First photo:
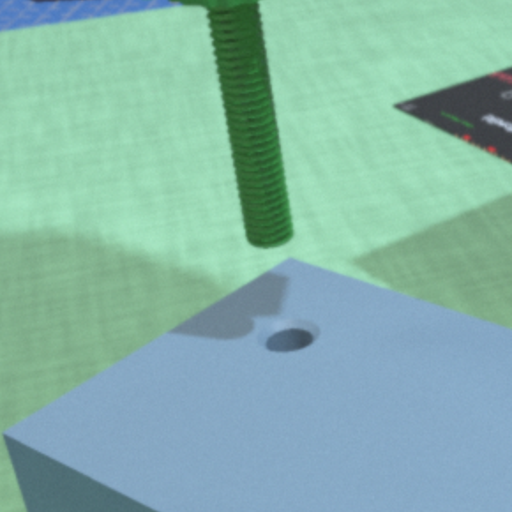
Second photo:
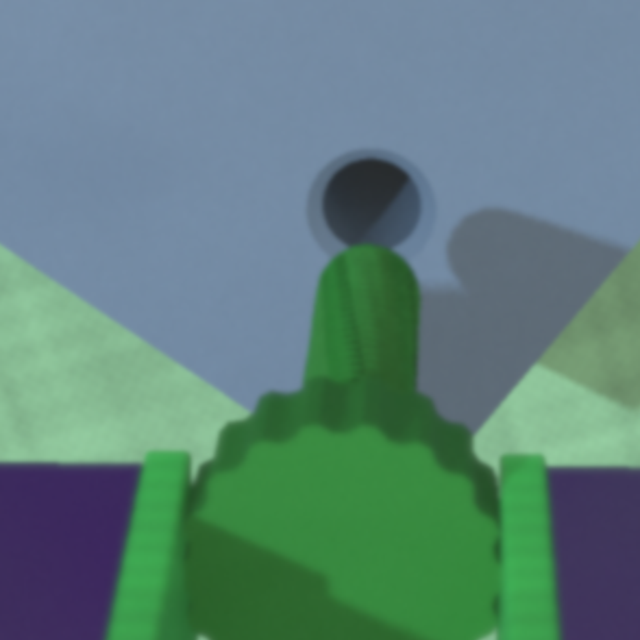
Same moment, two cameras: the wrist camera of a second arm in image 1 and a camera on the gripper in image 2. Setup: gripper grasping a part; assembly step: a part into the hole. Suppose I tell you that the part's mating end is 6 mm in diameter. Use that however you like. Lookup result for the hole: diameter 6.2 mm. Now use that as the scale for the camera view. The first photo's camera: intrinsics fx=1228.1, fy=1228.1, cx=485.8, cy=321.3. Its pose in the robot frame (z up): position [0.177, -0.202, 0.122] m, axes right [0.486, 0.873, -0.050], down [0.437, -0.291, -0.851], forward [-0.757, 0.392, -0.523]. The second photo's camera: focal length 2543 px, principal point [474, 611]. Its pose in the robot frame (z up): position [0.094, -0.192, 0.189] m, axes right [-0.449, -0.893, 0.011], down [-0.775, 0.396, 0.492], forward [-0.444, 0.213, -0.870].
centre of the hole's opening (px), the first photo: [288, 335]
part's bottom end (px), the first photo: [270, 237]
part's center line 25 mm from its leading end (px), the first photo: [238, 42]
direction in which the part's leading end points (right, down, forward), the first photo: [0.04, 0.82, 0.57]
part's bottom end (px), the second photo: [369, 291]
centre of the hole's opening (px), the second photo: [371, 211]
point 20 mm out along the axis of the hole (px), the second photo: [362, 339]
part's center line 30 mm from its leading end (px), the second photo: [348, 507]
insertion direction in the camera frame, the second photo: [-0.01, -0.49, 0.87]
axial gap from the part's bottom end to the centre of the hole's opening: 14.5 mm
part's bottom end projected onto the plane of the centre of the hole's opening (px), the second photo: [374, 201]
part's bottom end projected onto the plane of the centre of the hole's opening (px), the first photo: [286, 337]
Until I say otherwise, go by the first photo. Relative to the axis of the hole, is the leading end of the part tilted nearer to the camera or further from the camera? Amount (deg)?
further, 3°
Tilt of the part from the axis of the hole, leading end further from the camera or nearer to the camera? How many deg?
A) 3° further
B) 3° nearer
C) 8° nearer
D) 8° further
A
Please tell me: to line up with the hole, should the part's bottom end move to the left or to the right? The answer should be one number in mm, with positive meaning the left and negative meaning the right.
-0.3
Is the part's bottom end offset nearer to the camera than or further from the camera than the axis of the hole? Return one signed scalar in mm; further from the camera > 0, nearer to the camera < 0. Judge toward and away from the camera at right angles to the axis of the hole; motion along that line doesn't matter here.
-0.6
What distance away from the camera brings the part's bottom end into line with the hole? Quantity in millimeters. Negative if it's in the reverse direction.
+0.6
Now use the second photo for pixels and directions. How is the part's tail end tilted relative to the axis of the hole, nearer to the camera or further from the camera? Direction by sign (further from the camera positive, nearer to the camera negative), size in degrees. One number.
-3
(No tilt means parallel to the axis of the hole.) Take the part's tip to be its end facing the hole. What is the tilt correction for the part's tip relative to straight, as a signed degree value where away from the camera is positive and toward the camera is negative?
-3°
